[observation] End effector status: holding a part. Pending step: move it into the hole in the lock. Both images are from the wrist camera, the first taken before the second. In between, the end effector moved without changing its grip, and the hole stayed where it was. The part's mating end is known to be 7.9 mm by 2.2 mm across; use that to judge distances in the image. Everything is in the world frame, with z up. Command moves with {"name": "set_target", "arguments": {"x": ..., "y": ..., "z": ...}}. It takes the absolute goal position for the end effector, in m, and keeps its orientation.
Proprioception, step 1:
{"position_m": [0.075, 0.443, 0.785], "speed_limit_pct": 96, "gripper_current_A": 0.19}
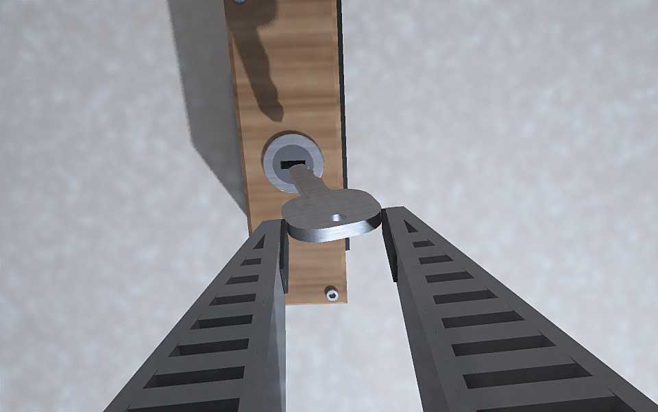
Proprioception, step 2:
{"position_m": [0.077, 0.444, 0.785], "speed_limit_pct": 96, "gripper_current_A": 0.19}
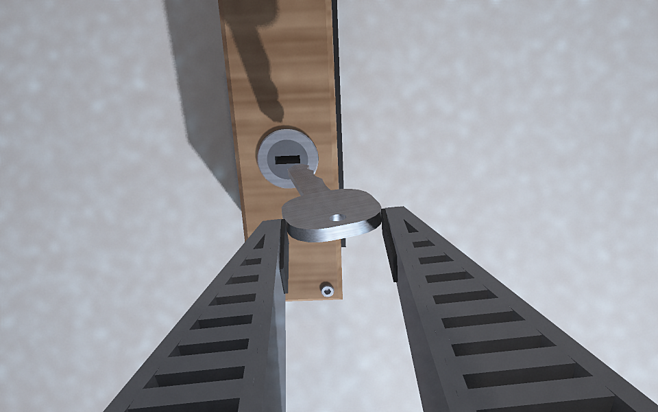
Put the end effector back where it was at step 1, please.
{"name": "set_target", "arguments": {"x": 0.075, "y": 0.443, "z": 0.785}}
